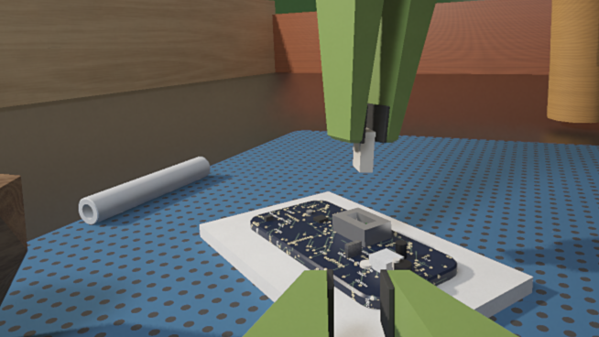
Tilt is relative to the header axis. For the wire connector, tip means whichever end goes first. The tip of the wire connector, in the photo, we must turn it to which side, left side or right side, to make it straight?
right

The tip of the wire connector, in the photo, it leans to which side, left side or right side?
left

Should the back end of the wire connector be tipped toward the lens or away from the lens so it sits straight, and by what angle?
Toward the lens, 3°

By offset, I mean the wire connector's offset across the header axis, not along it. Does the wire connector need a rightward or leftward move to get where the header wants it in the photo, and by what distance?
Leftward, 1.1 mm

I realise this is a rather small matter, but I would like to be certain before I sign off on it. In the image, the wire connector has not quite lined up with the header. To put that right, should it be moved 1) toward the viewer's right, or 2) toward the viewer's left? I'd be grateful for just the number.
2
